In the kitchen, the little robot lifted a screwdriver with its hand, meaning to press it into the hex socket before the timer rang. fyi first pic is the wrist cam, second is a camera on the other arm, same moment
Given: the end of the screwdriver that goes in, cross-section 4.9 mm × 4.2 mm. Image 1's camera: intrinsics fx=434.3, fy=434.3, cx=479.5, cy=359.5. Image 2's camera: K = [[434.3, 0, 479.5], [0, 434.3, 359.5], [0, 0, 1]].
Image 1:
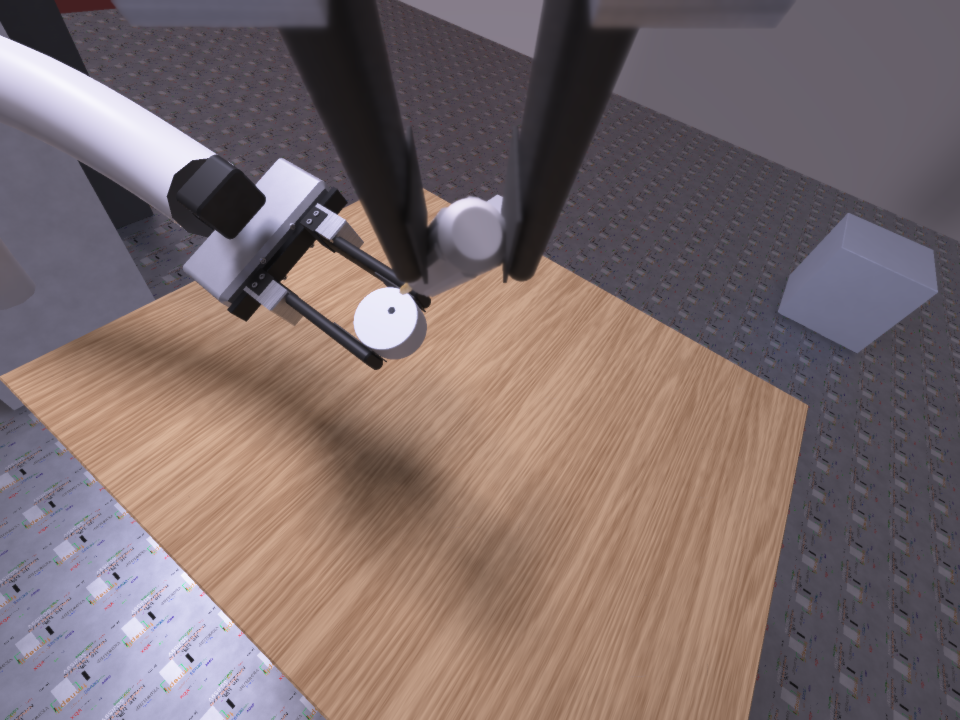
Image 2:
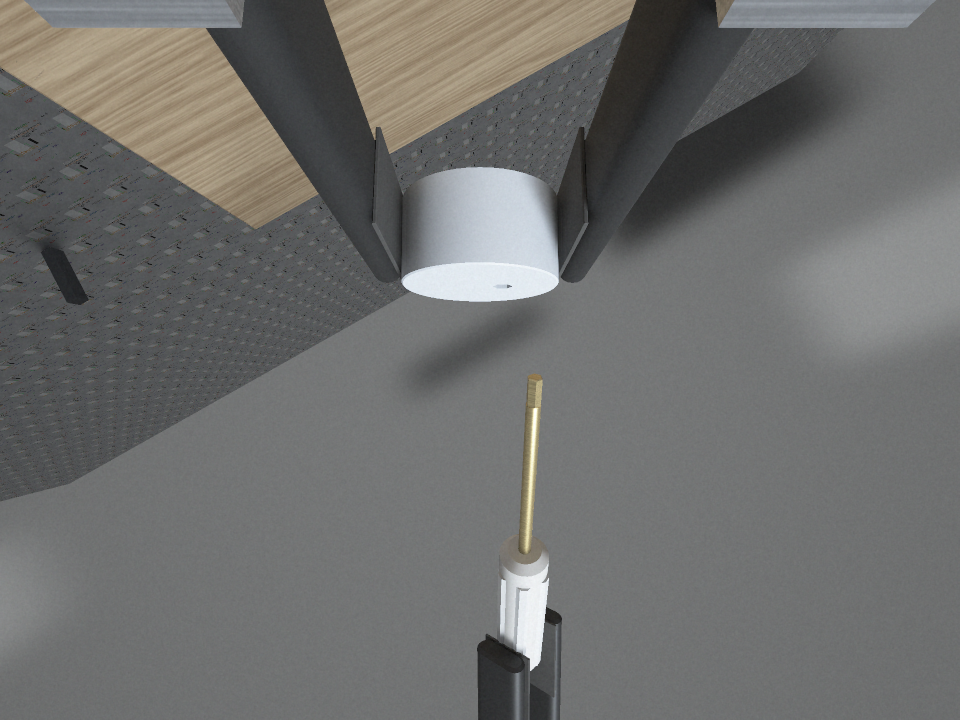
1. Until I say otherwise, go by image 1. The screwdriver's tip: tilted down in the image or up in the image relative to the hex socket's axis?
up
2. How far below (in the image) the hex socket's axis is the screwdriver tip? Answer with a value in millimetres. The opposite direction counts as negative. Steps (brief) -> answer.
Tip at (403, 291), hex socket at (391, 310)
Gap along the axis ≈ 25.1 mm
Pushed straight in, it lands at (415, 307)
Its miss has a component of 1.5 px up in the image
Scale that way ≈ 1.43 px/mm
Offset = 1.5 / 1.43 = 1.0 mm
So: -1.0
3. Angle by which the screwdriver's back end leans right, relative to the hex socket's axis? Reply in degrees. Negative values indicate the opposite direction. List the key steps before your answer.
Tip at (403, 291)
50 mm back along its center line: (416, 281)
If it were straight, that would be at (369, 247)
The difference has a component of 42.8 px right
At about 1.99 px/mm, that's 42.8 / 1.99 = 21.5 mm
Its back end leans asin(21.5 / 50) = 25° that way, so its tip points left
So: 25
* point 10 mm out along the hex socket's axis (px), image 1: (386, 304)
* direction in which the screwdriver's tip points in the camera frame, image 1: [-0.29, -0.05, 0.95]
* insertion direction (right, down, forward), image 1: [0.15, 0.27, 0.95]
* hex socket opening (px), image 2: (502, 286)
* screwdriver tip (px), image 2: (535, 376)
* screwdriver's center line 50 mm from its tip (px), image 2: (527, 496)
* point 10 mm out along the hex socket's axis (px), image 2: (502, 321)
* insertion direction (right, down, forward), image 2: [0.00, -1.00, 0.07]
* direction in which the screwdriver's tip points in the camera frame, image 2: [-0.01, -0.88, -0.47]
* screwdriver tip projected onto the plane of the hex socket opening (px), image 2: (534, 295)
